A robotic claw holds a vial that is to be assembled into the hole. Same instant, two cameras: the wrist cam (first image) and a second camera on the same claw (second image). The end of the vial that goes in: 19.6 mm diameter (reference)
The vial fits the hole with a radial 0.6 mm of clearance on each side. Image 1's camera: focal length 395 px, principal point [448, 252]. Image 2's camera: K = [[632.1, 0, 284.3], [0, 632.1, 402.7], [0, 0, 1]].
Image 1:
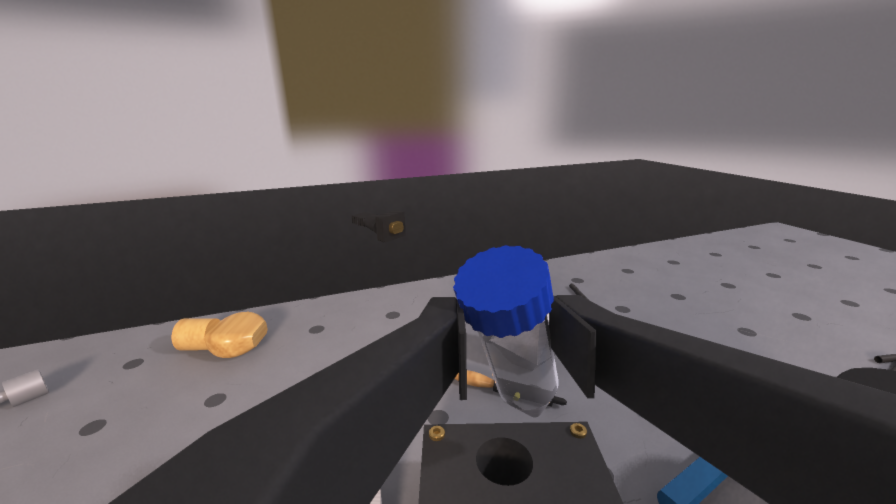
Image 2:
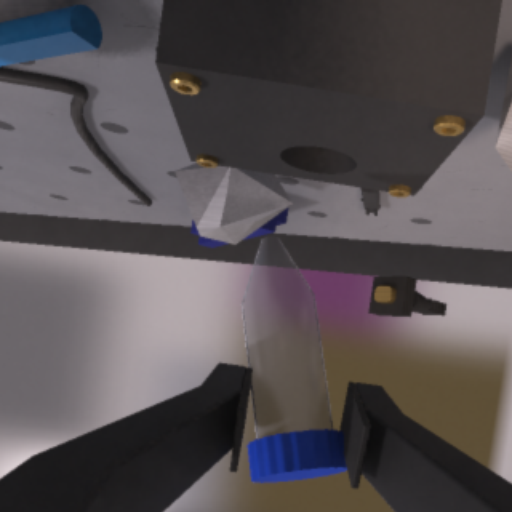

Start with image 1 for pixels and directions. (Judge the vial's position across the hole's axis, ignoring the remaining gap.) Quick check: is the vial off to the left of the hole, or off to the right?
It's off to the right.
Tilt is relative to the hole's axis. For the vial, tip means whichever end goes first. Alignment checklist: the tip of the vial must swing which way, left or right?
left
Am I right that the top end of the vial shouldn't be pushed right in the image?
No
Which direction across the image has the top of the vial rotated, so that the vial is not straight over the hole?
Left
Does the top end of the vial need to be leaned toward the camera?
No
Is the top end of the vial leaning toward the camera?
Yes
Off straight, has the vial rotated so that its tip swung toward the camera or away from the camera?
Away from the camera
